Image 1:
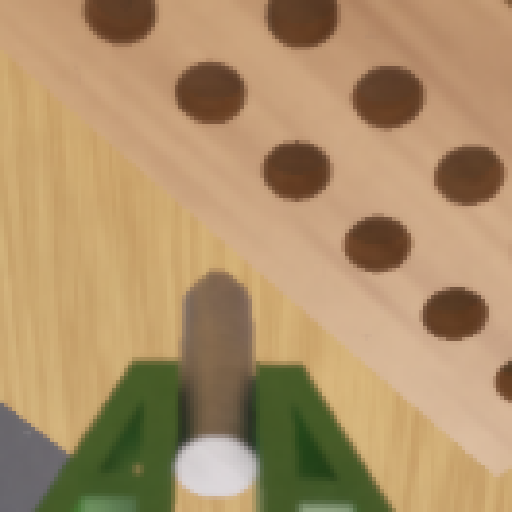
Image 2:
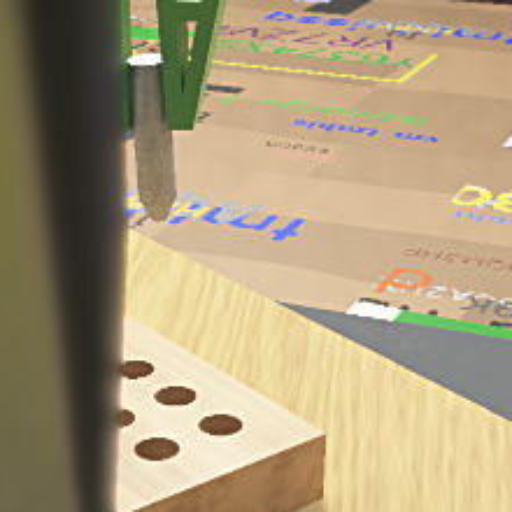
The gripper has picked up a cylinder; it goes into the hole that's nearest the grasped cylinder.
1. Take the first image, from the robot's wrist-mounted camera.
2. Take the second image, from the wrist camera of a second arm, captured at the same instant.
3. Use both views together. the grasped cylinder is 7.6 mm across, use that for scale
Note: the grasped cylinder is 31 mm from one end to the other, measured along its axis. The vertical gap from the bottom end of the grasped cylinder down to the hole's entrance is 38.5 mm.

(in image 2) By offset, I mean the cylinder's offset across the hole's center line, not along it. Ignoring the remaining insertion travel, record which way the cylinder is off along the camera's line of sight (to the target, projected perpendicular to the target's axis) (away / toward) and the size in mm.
Away, 2.6 mm
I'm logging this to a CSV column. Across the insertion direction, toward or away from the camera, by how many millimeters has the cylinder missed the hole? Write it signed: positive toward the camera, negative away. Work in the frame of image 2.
-2.6
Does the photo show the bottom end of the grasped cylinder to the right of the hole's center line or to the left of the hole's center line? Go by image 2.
left
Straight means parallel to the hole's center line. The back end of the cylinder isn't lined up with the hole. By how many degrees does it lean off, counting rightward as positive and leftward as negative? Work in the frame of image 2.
-2.5°
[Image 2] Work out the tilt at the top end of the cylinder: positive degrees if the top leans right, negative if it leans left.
-2.5°
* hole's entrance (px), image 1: (211, 93)
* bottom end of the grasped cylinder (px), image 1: (217, 280)
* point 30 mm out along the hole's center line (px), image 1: (197, 221)
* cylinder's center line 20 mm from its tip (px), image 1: (216, 396)
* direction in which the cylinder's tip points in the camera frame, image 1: [0.03, -0.58, 0.82]
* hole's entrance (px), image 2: (175, 396)
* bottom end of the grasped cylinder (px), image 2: (159, 218)
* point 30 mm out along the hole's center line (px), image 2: (172, 263)
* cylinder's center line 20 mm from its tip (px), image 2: (151, 117)
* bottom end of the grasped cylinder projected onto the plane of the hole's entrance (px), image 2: (164, 390)
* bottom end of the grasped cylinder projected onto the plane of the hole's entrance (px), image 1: (232, 108)
